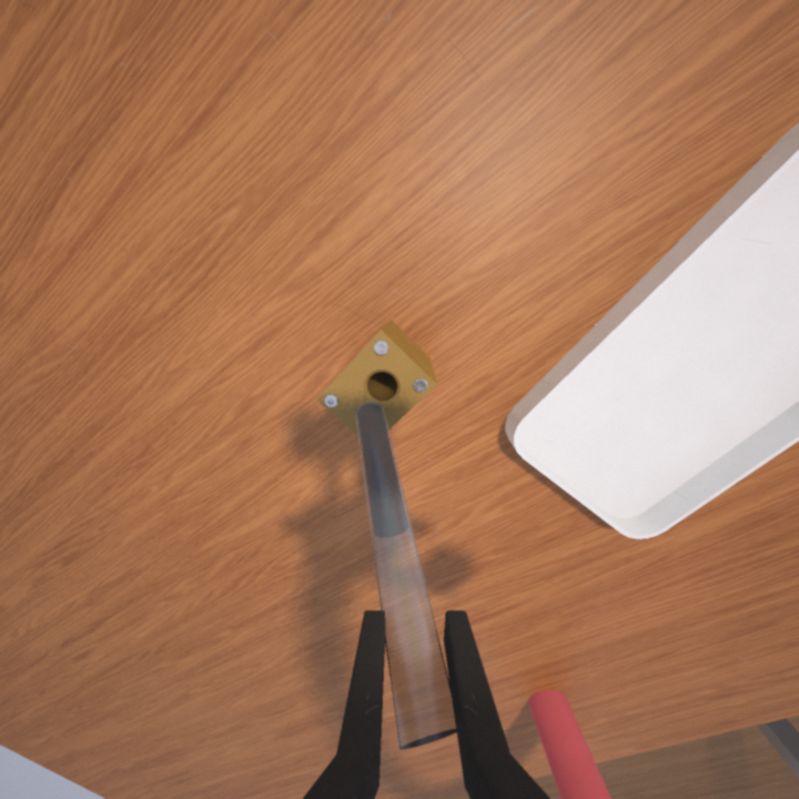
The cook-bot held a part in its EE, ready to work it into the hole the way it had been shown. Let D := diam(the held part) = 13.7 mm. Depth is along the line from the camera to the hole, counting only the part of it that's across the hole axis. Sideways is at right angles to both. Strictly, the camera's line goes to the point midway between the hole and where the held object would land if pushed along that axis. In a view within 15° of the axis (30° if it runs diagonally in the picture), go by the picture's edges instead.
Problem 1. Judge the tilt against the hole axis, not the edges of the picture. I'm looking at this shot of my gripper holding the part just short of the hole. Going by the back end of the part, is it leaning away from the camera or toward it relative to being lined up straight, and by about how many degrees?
Away from the camera, 17°
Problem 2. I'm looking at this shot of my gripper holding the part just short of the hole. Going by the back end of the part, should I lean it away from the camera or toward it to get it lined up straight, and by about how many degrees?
Toward the camera, 17°
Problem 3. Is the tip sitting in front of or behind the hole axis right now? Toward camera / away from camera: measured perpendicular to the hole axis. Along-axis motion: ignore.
Behind
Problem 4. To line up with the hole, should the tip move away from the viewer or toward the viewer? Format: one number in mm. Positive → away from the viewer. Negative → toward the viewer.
-12
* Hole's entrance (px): [382, 387]
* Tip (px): [369, 410]
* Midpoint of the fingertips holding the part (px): [414, 626]
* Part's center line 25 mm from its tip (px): [377, 452]
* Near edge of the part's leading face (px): [374, 401]
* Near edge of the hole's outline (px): [387, 373]
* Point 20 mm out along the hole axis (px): [376, 402]
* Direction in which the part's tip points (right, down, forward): [-0.21, -0.67, 0.72]
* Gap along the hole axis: 3 mm
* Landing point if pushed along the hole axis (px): [370, 408]
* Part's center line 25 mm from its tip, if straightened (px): [359, 433]
